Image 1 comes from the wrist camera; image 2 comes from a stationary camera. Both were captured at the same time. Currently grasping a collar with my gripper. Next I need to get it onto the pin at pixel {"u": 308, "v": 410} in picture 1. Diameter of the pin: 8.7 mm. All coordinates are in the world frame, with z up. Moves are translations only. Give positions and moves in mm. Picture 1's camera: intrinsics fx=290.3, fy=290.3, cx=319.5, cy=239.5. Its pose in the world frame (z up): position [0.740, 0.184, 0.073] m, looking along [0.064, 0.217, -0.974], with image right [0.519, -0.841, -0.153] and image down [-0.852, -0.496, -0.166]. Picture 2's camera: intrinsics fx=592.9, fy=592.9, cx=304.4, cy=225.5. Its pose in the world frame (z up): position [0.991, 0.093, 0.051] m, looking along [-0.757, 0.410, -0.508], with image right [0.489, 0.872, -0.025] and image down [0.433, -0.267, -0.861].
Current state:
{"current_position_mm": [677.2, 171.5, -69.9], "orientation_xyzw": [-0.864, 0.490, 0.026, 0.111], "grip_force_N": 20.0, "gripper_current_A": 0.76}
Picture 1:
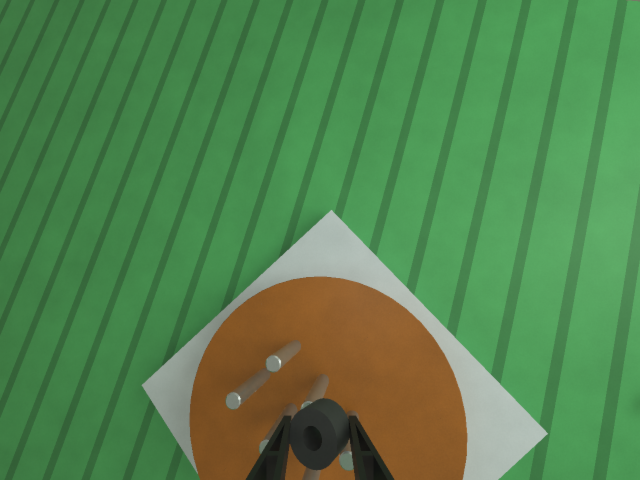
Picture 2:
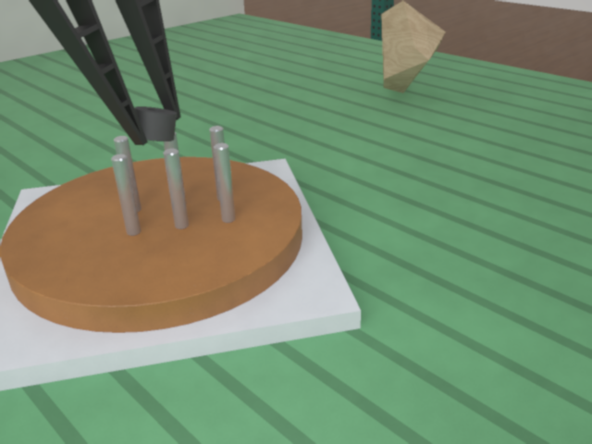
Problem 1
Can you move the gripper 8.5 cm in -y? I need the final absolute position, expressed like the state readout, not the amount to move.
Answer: [677.2, 86.5, -69.9]
